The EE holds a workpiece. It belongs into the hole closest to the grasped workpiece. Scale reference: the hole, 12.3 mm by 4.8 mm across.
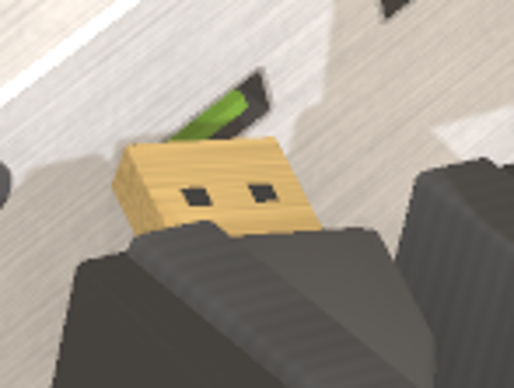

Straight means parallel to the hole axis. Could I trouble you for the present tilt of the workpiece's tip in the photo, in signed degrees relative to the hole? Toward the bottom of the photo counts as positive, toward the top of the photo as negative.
-19°

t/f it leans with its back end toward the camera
true

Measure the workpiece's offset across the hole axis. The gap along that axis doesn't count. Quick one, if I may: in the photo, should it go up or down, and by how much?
Up, 1.7 mm

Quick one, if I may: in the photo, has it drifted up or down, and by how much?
Down, 1.7 mm

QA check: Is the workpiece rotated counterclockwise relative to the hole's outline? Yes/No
No

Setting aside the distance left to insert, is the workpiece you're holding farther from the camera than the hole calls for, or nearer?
Nearer
